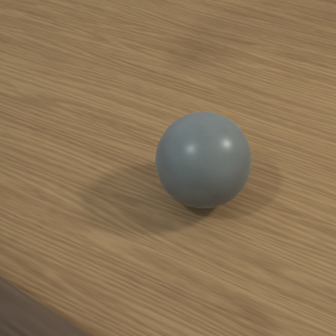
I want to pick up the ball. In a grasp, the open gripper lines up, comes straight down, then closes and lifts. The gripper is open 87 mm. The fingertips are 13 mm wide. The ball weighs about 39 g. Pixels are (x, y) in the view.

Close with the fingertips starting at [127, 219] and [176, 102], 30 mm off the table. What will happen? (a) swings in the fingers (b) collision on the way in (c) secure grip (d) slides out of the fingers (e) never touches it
d
